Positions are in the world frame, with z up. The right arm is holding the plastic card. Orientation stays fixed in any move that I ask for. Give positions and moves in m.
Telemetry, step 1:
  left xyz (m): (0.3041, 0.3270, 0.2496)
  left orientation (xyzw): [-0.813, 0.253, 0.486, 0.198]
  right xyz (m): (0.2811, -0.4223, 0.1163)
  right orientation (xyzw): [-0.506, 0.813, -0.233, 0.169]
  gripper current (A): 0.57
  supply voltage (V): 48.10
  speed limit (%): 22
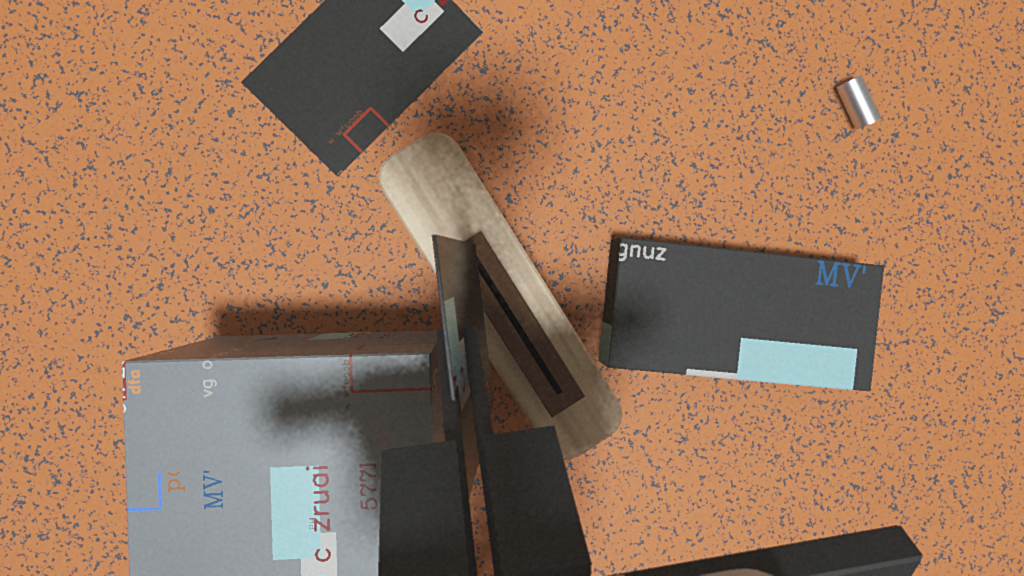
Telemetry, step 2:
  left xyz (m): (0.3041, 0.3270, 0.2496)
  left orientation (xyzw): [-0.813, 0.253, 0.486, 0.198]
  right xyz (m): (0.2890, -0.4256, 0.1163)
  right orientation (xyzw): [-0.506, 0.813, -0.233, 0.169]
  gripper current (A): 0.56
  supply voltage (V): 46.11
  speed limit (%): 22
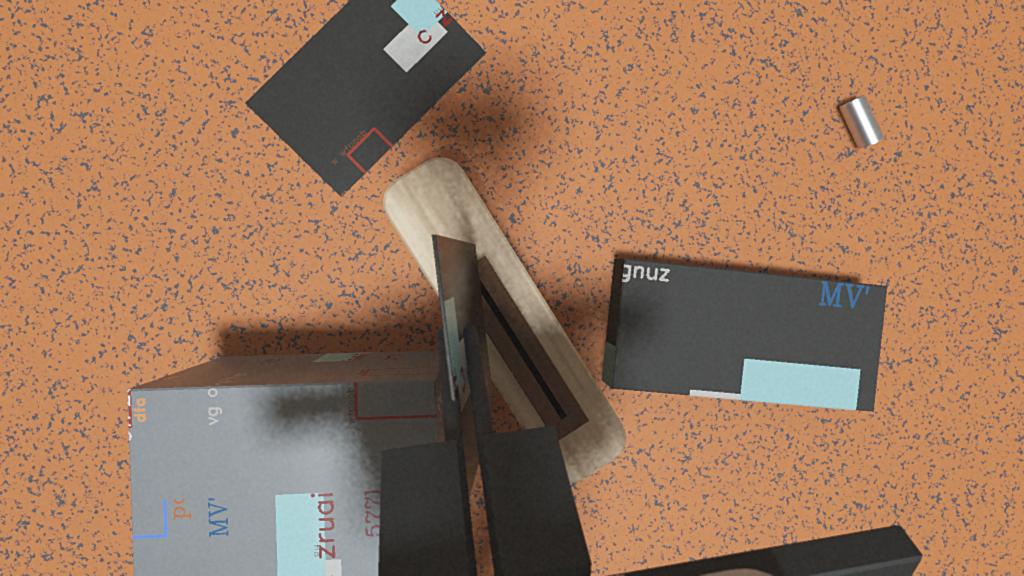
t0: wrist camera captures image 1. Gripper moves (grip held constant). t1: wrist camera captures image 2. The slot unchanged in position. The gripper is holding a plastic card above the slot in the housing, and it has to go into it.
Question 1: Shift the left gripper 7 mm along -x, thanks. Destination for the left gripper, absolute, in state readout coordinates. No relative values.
(0.2971, 0.3270, 0.2496)
